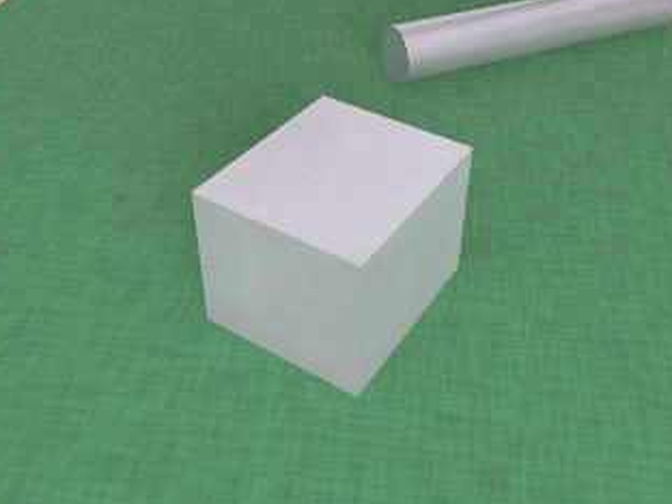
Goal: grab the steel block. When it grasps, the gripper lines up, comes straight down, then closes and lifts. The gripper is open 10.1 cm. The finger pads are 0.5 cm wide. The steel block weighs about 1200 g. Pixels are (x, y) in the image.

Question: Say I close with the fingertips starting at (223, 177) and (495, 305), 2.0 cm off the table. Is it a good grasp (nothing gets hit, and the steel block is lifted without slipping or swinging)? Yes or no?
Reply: Yes
